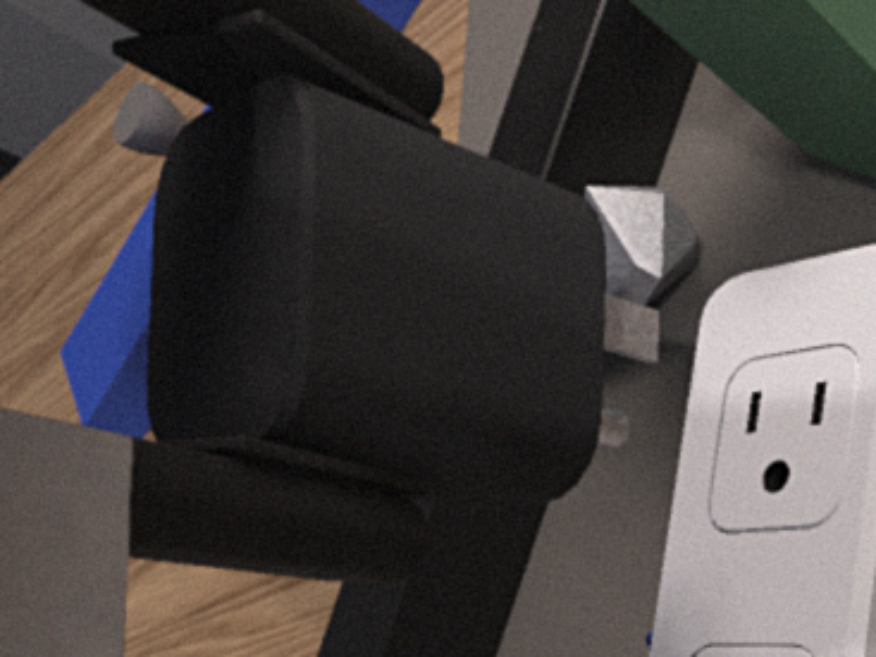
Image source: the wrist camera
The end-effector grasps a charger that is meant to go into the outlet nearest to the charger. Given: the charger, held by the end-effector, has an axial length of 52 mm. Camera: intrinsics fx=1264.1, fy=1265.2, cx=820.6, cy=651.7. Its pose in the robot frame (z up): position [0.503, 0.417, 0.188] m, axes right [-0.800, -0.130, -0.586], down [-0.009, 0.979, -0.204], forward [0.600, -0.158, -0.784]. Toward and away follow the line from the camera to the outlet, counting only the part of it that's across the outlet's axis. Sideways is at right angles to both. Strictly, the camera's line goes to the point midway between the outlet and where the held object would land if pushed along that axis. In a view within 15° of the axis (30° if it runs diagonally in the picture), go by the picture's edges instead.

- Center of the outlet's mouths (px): (781, 439)
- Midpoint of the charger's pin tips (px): (620, 384)
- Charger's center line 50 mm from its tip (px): (242, 281)
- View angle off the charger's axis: 49.0 degrees
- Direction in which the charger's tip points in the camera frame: [0.62, 0.04, 0.78]
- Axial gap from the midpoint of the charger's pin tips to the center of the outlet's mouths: 3.52 cm
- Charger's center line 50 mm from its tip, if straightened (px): (259, 196)
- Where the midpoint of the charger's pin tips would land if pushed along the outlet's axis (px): (786, 470)

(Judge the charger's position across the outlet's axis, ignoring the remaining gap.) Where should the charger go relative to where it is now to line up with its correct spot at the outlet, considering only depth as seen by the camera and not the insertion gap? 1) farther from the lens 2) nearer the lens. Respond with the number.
1

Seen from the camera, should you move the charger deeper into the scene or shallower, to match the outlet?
Deeper

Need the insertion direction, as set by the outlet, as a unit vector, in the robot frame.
[0.00, 0.00, -1.00]

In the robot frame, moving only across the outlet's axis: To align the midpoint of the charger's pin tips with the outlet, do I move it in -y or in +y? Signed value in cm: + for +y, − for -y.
-0.51

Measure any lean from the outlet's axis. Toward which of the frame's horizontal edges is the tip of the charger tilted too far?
Toward the top edge

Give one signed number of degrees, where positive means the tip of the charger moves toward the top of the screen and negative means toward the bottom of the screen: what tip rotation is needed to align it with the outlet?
-9.4

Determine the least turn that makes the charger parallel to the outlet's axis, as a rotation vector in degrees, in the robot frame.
[10, -1, 0]

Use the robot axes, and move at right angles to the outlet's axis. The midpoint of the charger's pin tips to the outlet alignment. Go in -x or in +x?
+x
